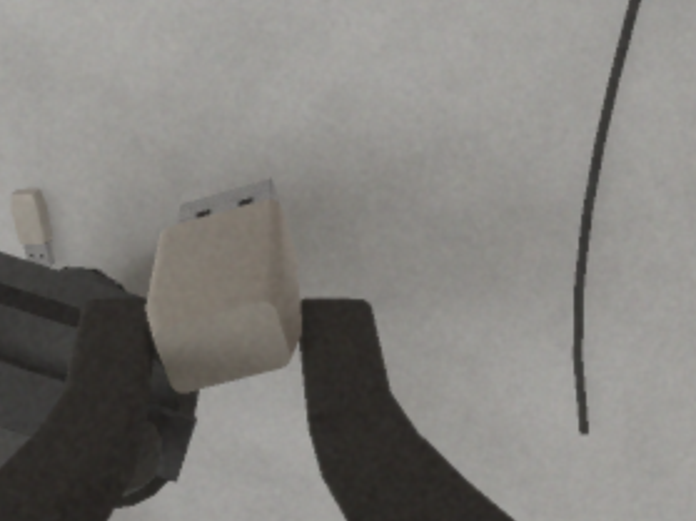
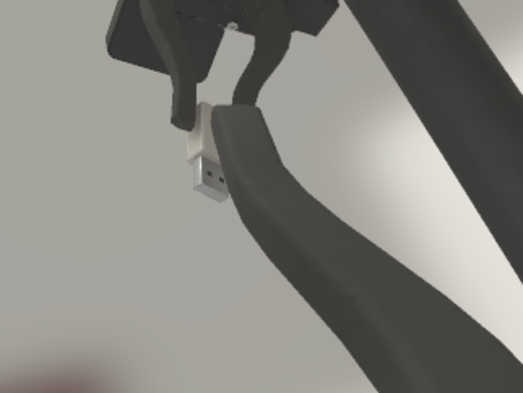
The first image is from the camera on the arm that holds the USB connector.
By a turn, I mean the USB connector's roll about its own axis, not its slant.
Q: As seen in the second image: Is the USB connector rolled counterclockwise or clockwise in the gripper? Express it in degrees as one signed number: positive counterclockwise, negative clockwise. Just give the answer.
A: -17
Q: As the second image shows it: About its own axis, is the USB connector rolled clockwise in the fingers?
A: Yes
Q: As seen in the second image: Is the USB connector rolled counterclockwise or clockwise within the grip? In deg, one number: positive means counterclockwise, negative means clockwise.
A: -17
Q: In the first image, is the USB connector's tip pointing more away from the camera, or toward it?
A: Away
